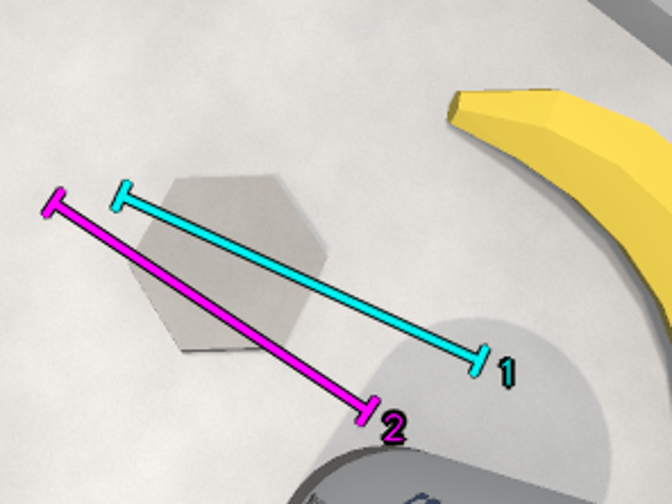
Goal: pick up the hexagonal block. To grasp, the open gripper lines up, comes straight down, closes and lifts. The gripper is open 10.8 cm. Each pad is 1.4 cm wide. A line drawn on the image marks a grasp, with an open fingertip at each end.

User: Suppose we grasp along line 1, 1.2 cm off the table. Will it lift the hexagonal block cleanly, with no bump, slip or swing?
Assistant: Yes.
